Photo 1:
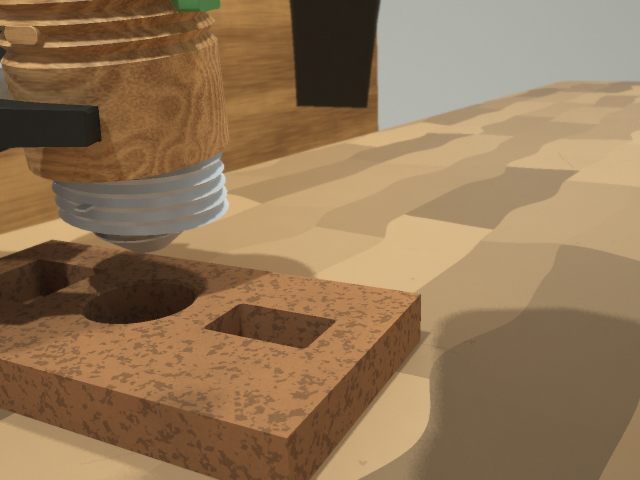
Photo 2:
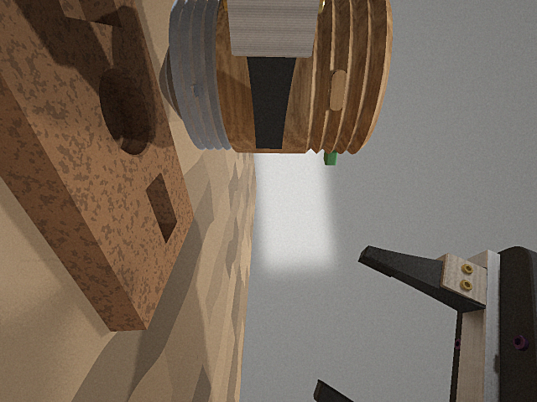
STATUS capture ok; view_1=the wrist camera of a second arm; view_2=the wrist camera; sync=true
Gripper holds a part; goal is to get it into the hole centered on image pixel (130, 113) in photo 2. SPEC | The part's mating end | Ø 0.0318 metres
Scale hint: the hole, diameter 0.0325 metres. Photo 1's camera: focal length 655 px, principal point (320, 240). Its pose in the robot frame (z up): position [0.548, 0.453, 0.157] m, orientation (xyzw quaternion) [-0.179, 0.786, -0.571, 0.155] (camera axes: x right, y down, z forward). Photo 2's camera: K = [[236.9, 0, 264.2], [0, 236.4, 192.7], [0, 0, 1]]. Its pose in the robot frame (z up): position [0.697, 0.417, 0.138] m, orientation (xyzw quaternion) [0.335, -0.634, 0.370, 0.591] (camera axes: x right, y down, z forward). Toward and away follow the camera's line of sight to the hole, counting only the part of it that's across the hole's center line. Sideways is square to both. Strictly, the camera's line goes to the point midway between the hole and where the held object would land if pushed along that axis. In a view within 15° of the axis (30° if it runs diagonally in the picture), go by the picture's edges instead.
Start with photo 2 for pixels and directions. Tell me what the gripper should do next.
Swing the part's back end 3° up in the image and 7° away from the camera, pivoting on its tip. Move the part 9.9 mm down in the image and 14.7 mm towards the camera. Then guide it straight in.

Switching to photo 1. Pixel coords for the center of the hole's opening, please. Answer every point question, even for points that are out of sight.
(139, 299)

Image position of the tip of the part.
(149, 243)

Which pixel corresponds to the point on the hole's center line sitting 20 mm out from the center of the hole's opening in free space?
(131, 235)

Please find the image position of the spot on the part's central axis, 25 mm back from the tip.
(135, 168)

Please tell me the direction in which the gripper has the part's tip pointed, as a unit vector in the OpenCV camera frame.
[0.06, 0.90, 0.43]

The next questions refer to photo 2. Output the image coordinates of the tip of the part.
(167, 84)

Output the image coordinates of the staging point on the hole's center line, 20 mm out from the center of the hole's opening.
(180, 109)

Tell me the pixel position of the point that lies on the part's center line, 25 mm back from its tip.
(223, 83)

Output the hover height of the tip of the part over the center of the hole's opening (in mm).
11.9

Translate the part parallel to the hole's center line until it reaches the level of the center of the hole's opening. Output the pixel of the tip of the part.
(140, 87)

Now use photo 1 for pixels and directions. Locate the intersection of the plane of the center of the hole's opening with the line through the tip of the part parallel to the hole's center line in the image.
(154, 278)
